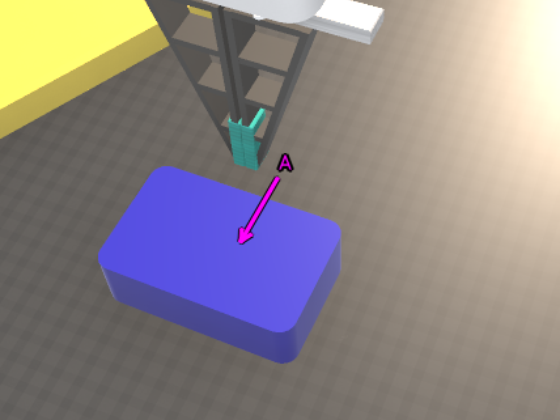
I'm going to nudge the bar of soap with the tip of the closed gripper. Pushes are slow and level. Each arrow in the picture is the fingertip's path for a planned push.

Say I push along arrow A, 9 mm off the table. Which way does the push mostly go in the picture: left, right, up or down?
down

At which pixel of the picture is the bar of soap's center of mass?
[223, 261]

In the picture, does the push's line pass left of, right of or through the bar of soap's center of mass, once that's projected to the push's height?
Through it

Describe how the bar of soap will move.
It slides along with almost no turn.
